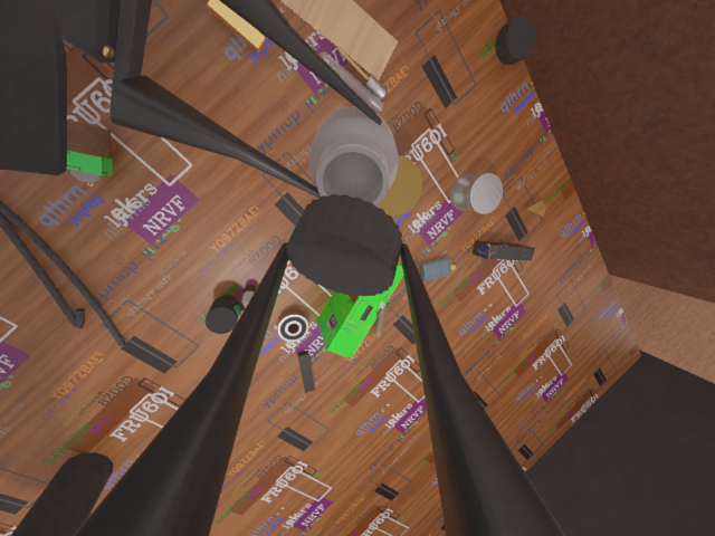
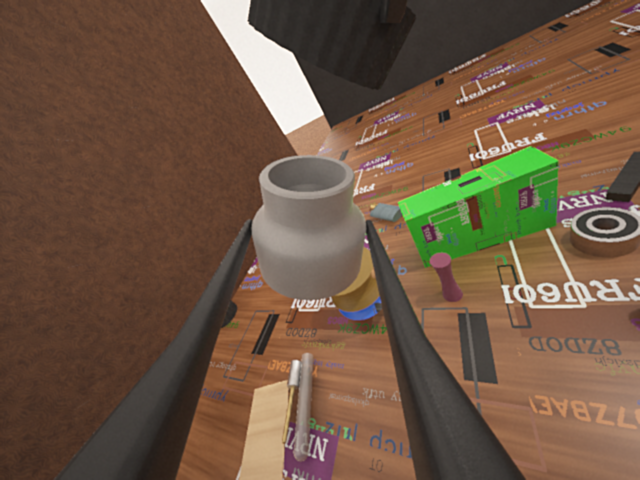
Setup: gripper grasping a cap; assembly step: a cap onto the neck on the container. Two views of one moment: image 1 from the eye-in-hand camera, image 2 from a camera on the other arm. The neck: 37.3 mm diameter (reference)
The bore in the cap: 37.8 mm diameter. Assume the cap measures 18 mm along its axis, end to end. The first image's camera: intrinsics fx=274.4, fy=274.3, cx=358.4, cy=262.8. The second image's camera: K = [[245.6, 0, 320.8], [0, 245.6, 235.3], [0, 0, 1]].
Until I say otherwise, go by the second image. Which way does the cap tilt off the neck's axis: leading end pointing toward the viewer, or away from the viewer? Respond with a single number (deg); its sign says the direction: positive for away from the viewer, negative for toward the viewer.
4
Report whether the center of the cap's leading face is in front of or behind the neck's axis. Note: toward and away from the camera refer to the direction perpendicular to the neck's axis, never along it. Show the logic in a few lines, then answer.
The second image: leading end at (319, 55), neck at (307, 172)
The first image: leading end at (351, 233), neck at (352, 182)
Let g be the gap along the axis, d the offset away from the second image's camera, and s the offset to the right in the second image
s ≈ 4.8 mm
In the second image it looks 34.7 mm out along the axis: 0.91 g + 0.42 d - 0.01 s = 34.7
In the first image it looks 0.6 mm across the axis (right is positive): 0.87 d - 0.49 s = 0.6
Solving: g = 36.6 mm, d = 3.4 mm
Answer: Behind
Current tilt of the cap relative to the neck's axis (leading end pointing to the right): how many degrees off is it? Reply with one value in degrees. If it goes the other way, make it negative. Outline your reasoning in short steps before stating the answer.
Leading end at (319, 55)
10 mm back along its center line: (332, 14)
If it were straight, that would be at (318, 11)
The difference has a component of 13.5 px to the right
At about 3.56 px/mm, that's 13.5 / 3.56 = 3.8 mm
Its tail end leans asin(3.8 / 10) = 22° that way, so its leading end points to the left
Answer: -22
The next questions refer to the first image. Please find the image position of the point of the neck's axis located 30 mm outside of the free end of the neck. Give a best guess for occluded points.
(351, 213)
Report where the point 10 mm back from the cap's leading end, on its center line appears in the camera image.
(344, 252)
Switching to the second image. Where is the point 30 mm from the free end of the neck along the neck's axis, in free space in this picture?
(304, 83)
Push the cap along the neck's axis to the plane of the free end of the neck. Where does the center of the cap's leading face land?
(319, 168)
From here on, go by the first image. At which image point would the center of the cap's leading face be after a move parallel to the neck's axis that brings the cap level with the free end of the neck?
(353, 193)
